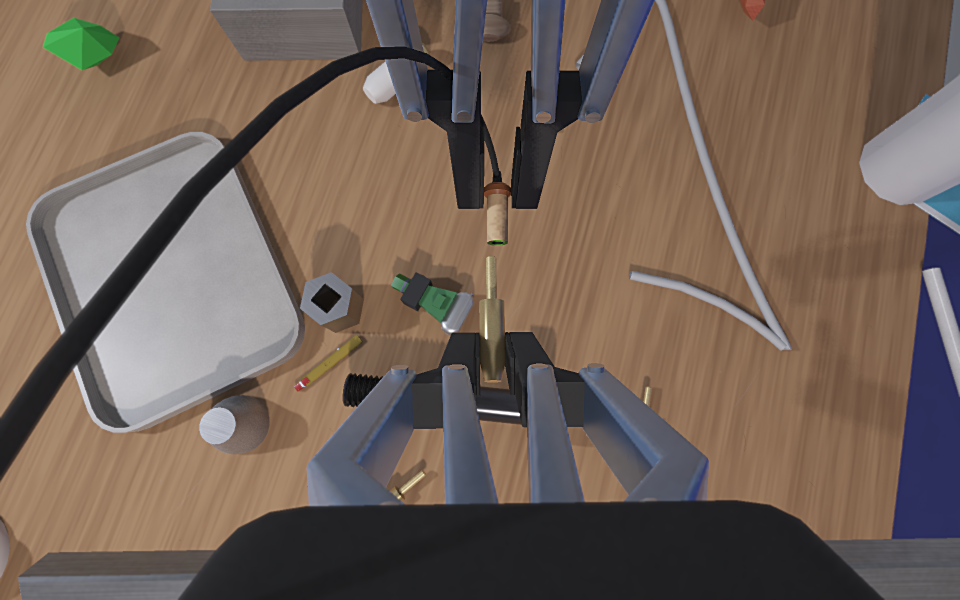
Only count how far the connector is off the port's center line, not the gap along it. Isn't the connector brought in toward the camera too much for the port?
Yes

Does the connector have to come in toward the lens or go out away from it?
out

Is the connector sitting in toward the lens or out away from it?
in

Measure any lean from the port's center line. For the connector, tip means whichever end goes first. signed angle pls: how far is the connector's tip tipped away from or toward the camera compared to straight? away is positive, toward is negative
+7°

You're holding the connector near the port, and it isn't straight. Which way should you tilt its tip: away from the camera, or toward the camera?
toward

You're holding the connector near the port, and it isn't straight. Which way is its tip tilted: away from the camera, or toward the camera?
away

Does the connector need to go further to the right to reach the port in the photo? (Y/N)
Y
